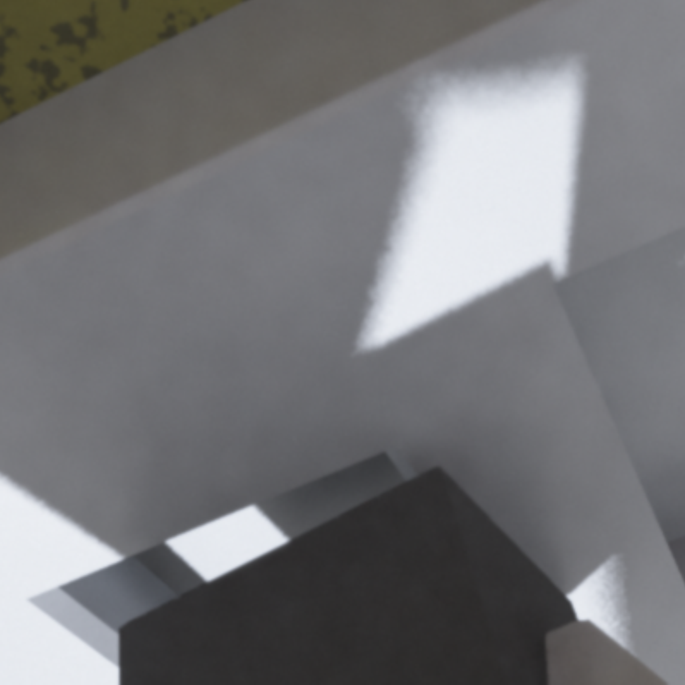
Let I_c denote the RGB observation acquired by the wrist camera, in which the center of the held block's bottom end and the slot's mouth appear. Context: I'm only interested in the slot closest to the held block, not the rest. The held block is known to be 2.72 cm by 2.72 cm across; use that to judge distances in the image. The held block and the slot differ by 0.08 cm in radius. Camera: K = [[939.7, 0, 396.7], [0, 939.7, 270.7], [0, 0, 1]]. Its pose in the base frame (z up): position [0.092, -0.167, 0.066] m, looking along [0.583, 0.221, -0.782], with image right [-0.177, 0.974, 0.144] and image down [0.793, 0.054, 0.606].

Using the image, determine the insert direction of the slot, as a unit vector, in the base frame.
[0.00, 0.00, -1.00]
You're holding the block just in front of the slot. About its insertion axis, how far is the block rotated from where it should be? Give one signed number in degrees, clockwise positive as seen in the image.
-5°
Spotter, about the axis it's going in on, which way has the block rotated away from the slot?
Counterclockwise
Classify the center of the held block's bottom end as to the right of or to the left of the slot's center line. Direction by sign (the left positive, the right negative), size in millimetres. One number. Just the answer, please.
-5.2
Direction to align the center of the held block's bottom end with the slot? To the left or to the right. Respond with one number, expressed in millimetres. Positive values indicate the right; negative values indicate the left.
-5.2
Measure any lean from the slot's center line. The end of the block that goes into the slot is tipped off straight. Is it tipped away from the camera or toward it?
toward
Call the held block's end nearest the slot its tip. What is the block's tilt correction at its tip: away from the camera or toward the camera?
The tip needs 5° away from the camera.
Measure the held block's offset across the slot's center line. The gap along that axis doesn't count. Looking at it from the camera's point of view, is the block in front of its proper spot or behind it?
front
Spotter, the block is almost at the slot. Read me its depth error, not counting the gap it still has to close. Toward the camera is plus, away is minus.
+4.0 mm
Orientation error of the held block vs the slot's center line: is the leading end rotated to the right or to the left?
left
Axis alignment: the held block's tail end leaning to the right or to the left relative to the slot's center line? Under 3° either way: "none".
right
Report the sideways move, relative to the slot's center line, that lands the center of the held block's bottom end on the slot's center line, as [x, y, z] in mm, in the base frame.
[4.9, -4.3, 0.0]
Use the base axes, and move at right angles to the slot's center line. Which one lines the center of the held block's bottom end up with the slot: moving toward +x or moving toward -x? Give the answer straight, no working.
+x
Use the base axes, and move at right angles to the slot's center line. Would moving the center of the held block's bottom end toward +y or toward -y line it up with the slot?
-y
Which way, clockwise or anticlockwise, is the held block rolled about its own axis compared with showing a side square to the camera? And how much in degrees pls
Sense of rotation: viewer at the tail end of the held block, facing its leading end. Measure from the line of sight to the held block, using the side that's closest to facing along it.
24° anticlockwise
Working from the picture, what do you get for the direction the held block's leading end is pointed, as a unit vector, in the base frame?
[-0.07, -0.09, -0.99]
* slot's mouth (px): [302, 622]
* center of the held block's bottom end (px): [364, 608]
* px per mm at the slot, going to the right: 11.9
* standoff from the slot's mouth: 1.9 mm
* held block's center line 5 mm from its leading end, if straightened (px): [371, 665]
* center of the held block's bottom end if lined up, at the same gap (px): [304, 643]
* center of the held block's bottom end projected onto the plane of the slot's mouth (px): [361, 587]
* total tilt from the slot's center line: 7°
